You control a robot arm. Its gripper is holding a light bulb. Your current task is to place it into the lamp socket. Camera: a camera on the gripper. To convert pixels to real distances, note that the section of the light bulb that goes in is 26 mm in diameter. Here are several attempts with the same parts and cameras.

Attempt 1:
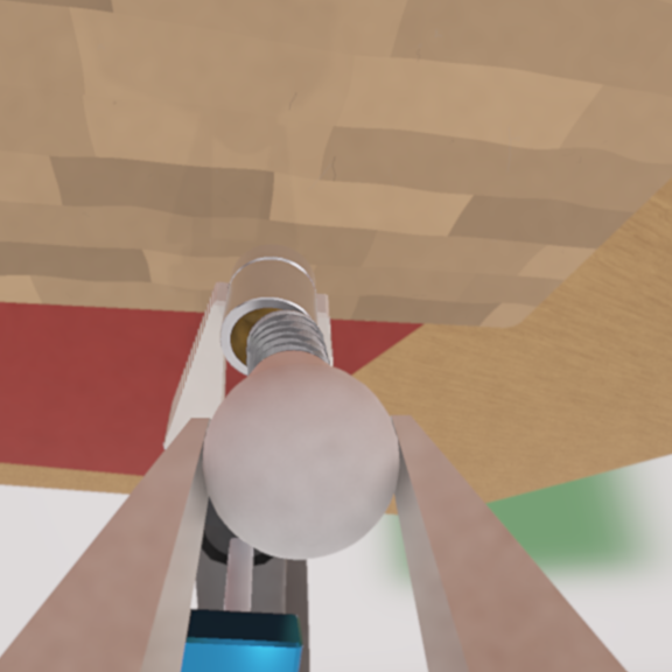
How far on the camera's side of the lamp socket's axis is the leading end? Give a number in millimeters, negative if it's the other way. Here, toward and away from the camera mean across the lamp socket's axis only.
1.8
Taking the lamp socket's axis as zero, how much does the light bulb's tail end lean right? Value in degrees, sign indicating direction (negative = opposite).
4.5
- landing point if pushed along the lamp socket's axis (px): (285,338)
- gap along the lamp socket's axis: 2.7 mm

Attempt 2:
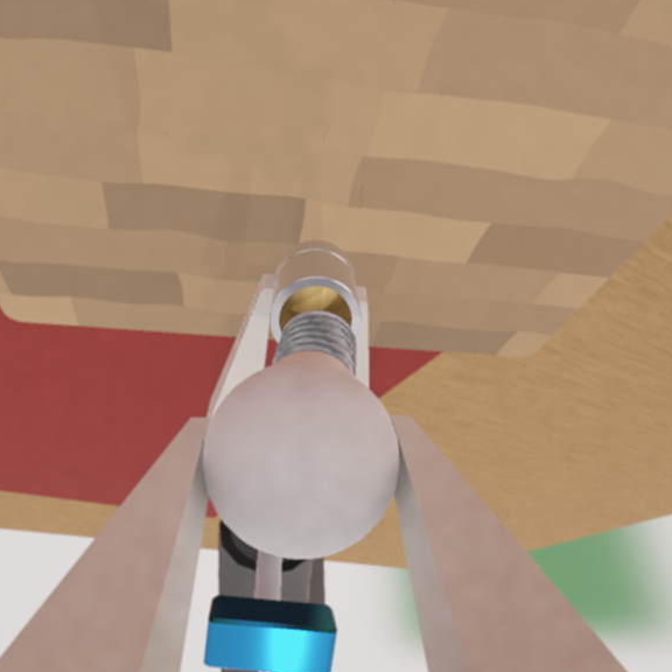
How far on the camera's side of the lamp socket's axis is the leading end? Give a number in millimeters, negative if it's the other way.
1.8
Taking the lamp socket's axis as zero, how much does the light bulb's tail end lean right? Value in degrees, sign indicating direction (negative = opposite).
-5.4
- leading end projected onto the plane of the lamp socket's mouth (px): (317,316)
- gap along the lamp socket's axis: 19.9 mm

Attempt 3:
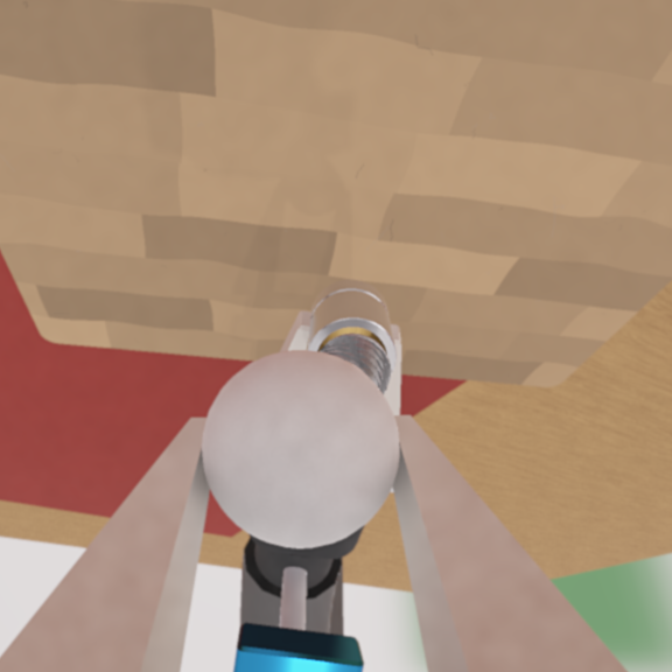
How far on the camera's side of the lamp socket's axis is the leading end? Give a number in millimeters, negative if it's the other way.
7.0
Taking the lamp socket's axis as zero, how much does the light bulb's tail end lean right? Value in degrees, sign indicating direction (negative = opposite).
-15.2
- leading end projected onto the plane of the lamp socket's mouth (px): (352,342)
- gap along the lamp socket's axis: 19.2 mm

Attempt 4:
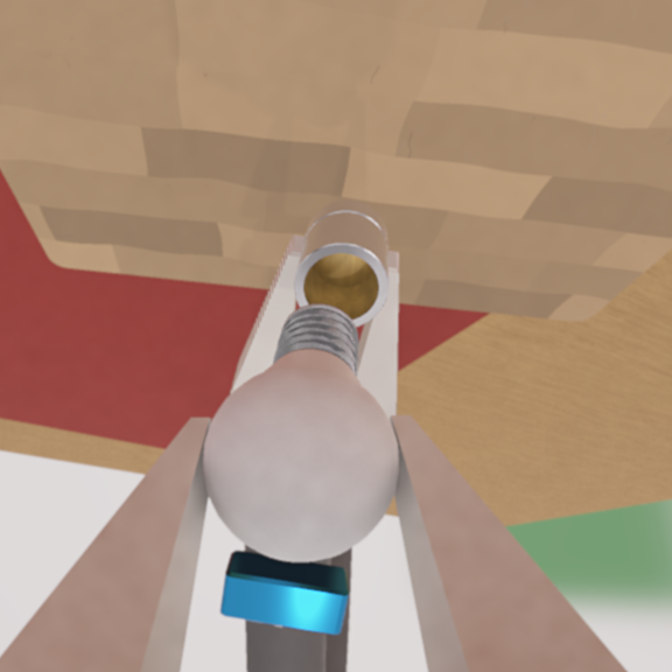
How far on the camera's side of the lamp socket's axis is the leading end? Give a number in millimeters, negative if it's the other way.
-5.0
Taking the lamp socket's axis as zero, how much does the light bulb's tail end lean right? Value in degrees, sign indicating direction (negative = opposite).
0.0
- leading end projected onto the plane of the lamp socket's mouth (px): (325,299)
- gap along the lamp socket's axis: 23.5 mm
